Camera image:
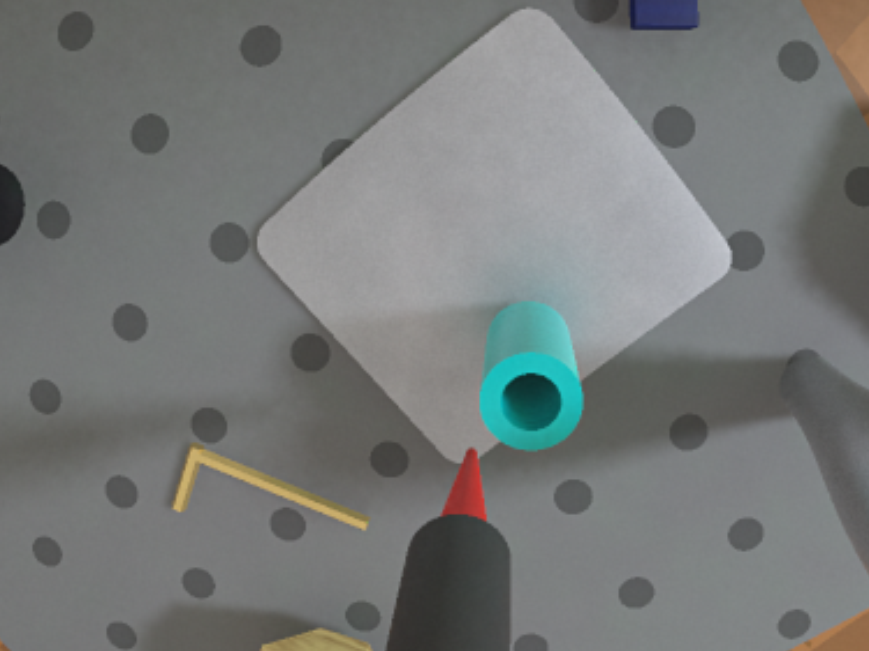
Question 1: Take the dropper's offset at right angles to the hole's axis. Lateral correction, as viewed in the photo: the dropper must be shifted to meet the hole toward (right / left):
Right
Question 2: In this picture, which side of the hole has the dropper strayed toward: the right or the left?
It has strayed toward the left.
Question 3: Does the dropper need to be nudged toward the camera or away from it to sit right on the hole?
Toward it
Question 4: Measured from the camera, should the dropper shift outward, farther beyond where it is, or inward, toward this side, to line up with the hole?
Inward
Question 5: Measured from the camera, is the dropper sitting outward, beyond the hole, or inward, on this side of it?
Outward
